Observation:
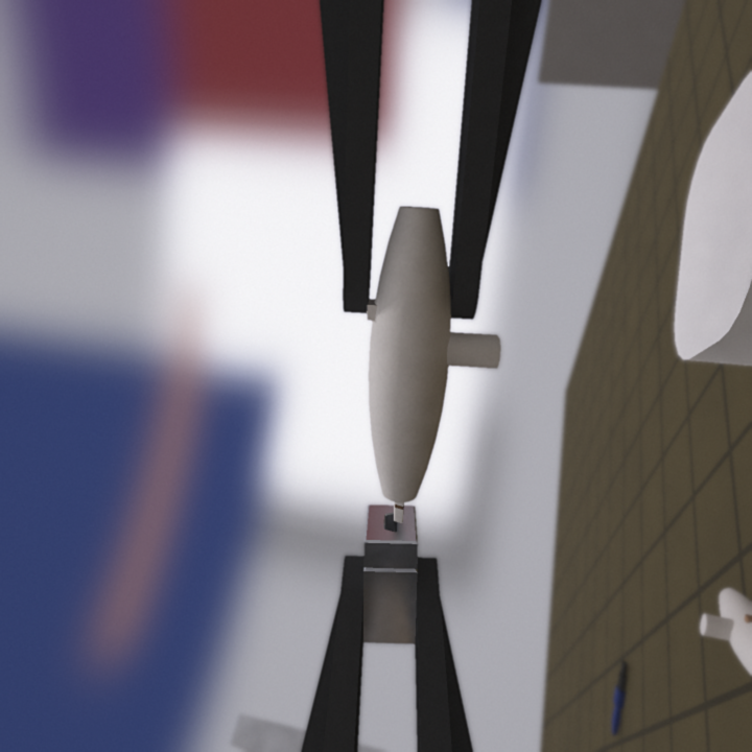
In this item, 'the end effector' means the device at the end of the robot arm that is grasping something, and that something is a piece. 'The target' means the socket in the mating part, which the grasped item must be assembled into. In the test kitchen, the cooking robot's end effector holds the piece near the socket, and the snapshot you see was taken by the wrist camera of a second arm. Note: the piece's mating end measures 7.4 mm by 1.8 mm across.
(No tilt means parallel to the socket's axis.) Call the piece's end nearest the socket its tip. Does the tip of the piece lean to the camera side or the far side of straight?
It leans to the far side, by 2°.
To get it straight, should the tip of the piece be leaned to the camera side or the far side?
Lean it 2° to the camera side.
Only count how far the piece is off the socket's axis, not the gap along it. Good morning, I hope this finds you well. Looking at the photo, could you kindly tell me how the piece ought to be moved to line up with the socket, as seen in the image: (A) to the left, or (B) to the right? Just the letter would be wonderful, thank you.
A
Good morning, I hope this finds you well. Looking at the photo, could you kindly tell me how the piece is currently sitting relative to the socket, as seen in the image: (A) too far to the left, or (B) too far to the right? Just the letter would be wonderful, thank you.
B
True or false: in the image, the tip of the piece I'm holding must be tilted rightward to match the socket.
True
